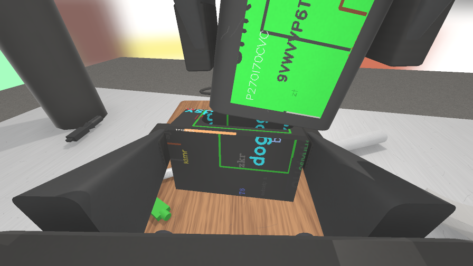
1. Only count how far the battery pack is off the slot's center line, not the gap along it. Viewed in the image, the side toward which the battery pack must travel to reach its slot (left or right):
Left

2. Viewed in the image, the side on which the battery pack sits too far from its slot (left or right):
Right

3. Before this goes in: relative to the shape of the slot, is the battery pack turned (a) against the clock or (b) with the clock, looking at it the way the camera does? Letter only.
a

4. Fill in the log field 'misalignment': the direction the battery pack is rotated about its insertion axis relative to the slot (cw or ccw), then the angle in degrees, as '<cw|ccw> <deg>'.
ccw 6

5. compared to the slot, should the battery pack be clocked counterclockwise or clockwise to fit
clockwise

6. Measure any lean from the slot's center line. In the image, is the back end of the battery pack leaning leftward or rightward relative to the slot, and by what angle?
Rightward, 9°

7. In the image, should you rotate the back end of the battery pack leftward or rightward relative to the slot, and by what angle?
Leftward, 9°

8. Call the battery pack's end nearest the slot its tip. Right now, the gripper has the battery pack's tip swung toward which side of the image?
Left

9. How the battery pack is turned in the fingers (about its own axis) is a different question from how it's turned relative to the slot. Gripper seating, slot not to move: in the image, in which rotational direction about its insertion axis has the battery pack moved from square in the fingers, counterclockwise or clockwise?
Counterclockwise

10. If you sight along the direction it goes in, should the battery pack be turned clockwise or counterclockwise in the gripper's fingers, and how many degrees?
Clockwise, 6 degrees

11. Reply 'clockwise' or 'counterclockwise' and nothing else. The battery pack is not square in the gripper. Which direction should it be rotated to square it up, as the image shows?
clockwise

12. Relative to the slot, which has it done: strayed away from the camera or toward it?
toward
